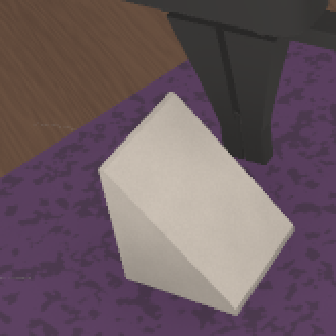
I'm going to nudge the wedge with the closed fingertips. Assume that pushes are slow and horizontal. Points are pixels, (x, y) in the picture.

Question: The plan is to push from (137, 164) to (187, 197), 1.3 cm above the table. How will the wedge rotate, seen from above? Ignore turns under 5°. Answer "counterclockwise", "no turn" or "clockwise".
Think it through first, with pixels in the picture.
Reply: In the picture, it goes mostly right.
The center of mass is at (189, 213). Projected to the push's height, it's at (191, 221).
The push's line passes above the center of mass.
Pushing right, above the center of mass, turns it clockwise.
Answer: clockwise
